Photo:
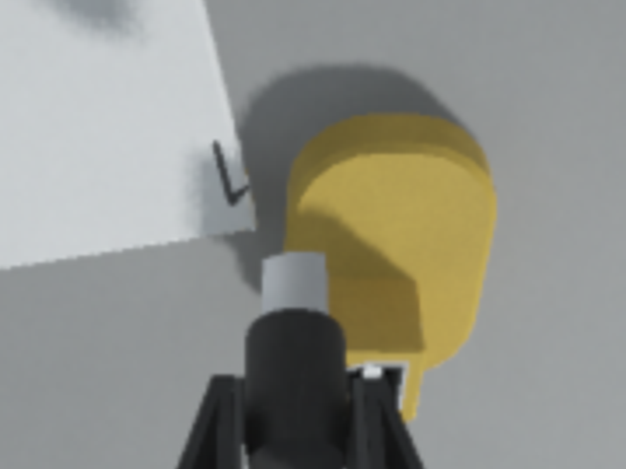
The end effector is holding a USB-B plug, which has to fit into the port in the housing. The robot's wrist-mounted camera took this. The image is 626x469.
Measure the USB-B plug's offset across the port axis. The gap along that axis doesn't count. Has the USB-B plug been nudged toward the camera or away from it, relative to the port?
Toward it

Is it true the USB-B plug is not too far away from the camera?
Yes

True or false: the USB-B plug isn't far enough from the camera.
True

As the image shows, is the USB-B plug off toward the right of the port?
No
